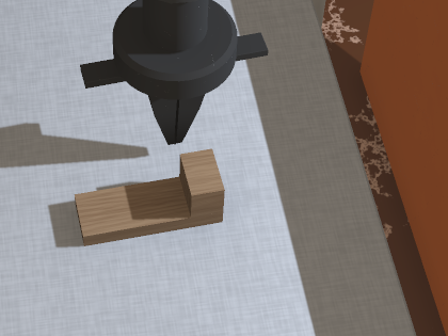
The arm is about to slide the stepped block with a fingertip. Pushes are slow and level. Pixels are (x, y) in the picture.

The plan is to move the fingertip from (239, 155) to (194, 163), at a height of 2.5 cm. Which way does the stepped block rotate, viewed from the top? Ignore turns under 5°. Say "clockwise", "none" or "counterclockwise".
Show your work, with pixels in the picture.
In the picture, it goes mostly left.
The center of mass is at (166, 199). Projected to the push's height, it's at (166, 188).
The push's line passes above the center of mass.
Pushing left, above the center of mass, turns it counterclockwise.
Answer: counterclockwise
